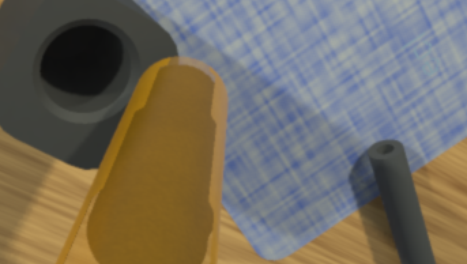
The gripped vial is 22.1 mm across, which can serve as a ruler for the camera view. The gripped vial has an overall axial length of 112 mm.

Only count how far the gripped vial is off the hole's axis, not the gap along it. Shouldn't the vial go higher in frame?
Yes
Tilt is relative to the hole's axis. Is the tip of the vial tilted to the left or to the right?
The tip is tilted to the right.
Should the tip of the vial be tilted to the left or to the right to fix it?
The tip should be tilted to the left.
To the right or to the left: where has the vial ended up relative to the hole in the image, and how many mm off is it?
To the right, 21.3 mm
